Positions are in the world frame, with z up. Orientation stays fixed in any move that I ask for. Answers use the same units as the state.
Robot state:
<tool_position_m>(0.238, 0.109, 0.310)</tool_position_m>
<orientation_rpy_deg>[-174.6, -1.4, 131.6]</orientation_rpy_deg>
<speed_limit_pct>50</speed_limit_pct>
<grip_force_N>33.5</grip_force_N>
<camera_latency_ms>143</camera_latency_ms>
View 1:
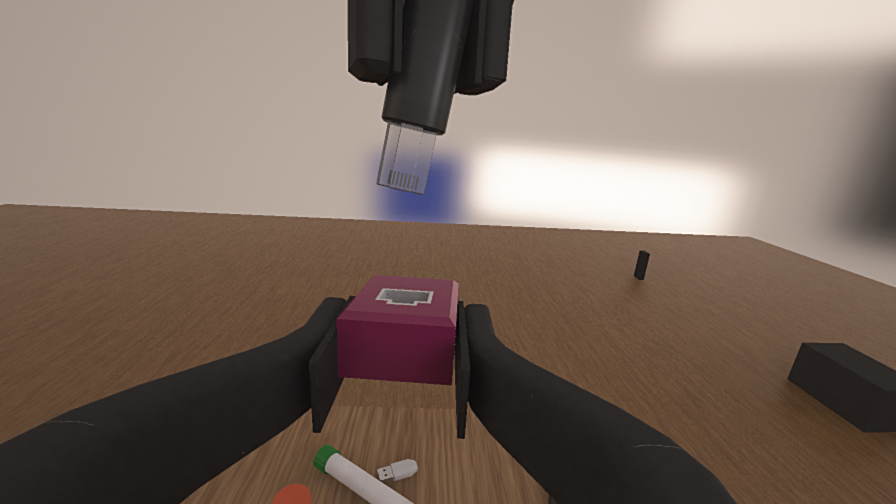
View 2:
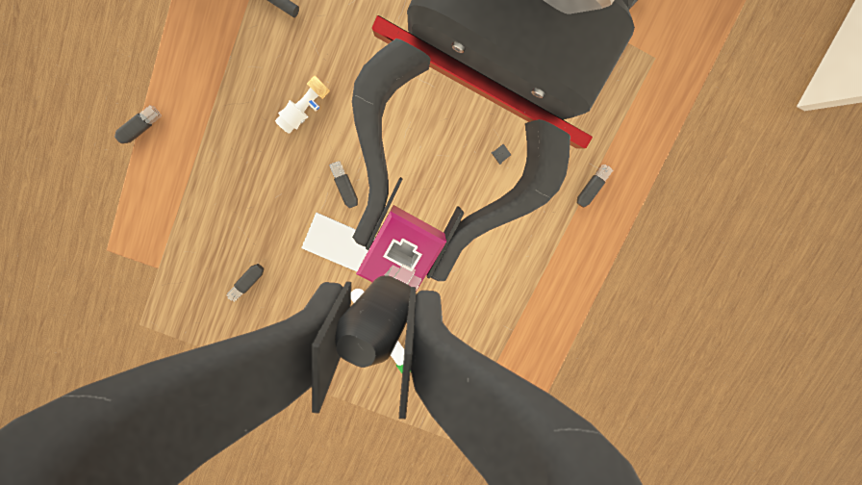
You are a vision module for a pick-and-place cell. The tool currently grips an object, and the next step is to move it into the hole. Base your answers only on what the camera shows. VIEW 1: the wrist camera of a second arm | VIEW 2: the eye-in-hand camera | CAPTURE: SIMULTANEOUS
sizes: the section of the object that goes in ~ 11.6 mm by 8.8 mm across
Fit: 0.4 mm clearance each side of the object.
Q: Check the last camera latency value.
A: 143 ms

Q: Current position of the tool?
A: (0.238, 0.109, 0.310)
